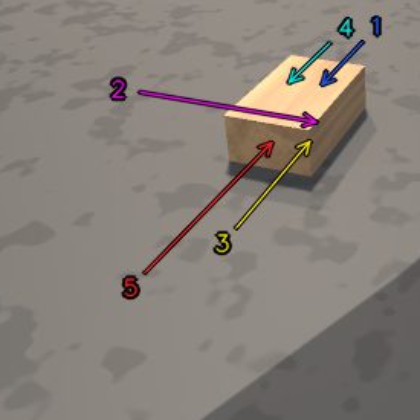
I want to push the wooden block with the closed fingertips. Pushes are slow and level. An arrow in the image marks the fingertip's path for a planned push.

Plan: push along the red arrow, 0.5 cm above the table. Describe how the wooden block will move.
It slides along with almost no turn.
